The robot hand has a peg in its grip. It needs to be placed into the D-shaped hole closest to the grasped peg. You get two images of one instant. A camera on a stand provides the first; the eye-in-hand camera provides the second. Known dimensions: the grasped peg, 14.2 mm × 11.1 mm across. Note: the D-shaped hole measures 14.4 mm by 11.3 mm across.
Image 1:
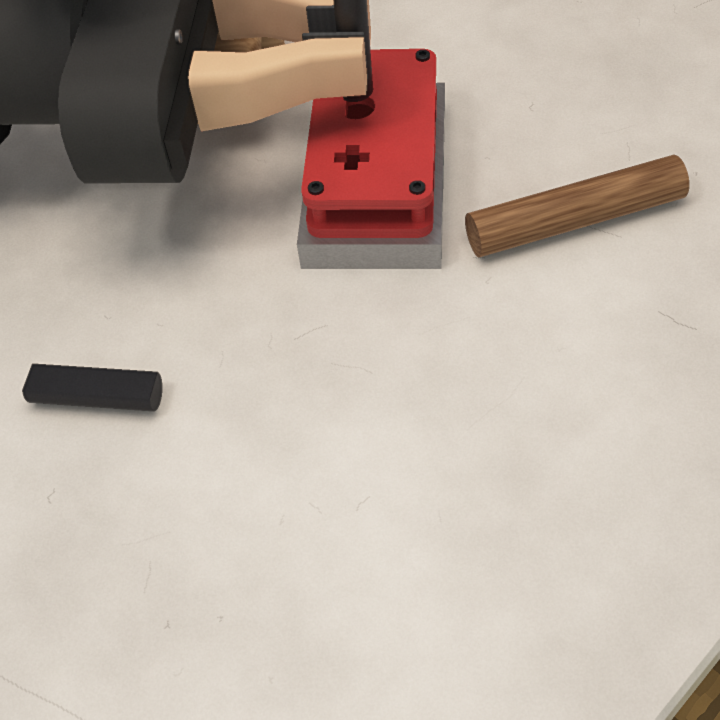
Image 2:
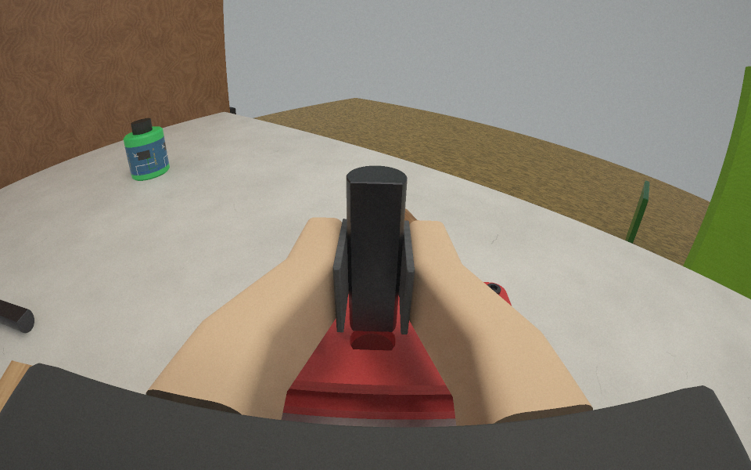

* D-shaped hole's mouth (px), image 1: (356, 106)
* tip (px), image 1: (355, 90)
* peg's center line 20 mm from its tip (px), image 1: (351, 47)
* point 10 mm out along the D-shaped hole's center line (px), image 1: (354, 86)
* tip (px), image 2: (373, 322)
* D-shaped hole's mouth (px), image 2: (372, 339)
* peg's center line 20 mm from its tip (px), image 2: (374, 269)
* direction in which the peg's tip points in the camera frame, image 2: [-0.02, 0.85, 0.52]
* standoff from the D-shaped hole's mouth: 7.9 mm
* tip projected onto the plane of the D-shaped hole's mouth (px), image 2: (372, 339)
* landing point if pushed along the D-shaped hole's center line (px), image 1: (356, 106)
